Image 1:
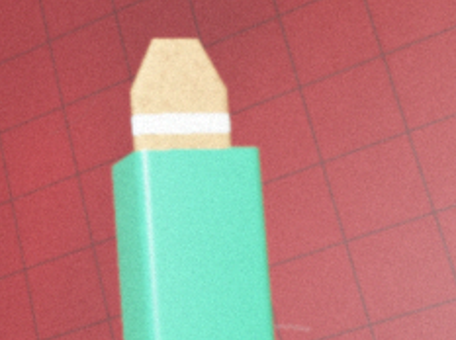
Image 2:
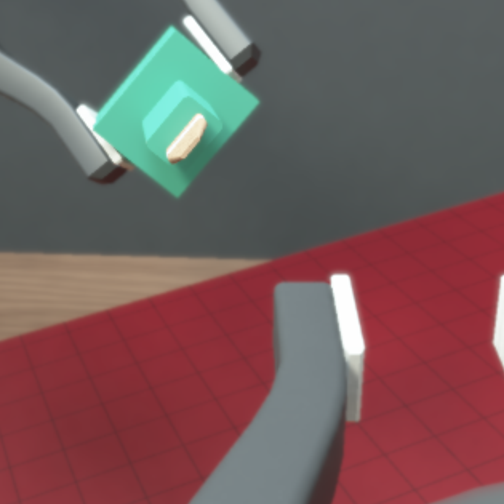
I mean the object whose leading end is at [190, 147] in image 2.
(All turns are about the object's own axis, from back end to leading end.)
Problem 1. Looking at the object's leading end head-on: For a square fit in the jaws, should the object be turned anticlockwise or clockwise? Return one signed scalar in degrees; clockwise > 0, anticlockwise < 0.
10

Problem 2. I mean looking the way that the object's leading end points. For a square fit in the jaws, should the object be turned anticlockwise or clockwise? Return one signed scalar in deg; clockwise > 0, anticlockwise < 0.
-10
